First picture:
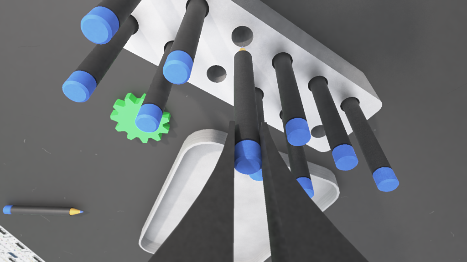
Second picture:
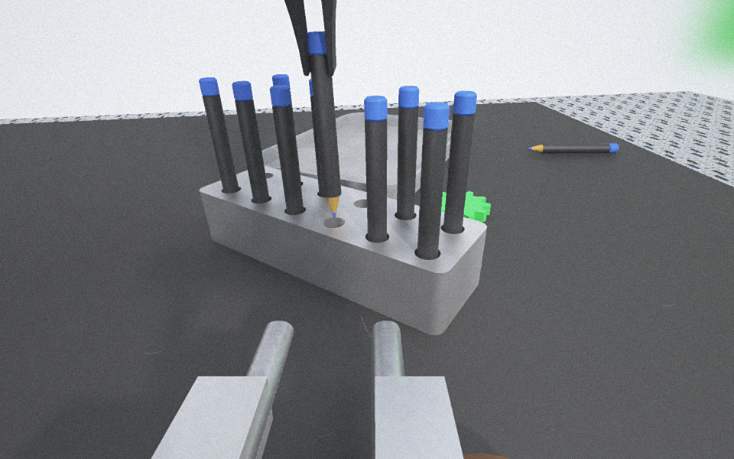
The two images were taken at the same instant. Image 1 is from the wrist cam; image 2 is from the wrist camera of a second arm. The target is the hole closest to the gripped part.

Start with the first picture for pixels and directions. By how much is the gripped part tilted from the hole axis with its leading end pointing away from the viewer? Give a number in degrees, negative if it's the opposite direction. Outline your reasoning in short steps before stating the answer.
If it were straight, the gripped part would be seen about 25° from end-on
It's seen about 25° from end-on
Its back end leans 25 - 25 = 0°
=> 0
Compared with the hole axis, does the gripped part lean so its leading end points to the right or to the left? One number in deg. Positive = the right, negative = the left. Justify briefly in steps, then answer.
Leading end at (242, 47)
50 mm back along its center line: (244, 92)
If it were straight, that would be at (242, 92)
The difference has a component of 1.7 px to the right
At about 2.03 px/mm, that's 1.7 / 2.03 = 0.8 mm
Its back end leans asin(0.8 / 50) = 1° that way, so its leading end points to the left
=> -1
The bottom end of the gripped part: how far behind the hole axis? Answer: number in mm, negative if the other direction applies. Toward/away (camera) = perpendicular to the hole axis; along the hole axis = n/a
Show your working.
The first picture: leading end at (242, 47), hole at (242, 36)
The second picture: leading end at (334, 217), hole at (333, 222)
Let g be the gap along the axis, d the offset away from the first picture's camera, and s the offset to the right in the first picture
s ≈ 0.0 mm
In the first picture it looks 6.2 mm out along the axis: 0.4 g + 0.92 d = 6.2
In the second picture it looks 3.2 mm out along the axis: 0.89 g + 0.46 d + 0.05 s = 3.2
Solving: g = 0.1 mm, d = 6.7 mm
=> 6.7
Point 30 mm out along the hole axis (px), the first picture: (242, 60)
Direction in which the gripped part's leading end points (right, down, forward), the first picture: [0.01, -0.67, 0.74]
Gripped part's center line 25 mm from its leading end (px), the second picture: (330, 177)
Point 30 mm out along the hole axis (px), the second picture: (329, 174)
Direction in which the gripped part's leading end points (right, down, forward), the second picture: [0.03, 0.87, 0.50]
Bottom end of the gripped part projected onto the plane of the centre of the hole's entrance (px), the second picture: (334, 217)
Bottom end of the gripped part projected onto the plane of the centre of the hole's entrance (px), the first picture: (242, 47)
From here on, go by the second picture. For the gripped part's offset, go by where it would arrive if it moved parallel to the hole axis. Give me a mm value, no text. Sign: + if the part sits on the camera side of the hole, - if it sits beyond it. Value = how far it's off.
-6.6
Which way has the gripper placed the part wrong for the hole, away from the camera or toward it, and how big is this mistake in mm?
Away from the camera, 6.6 mm.
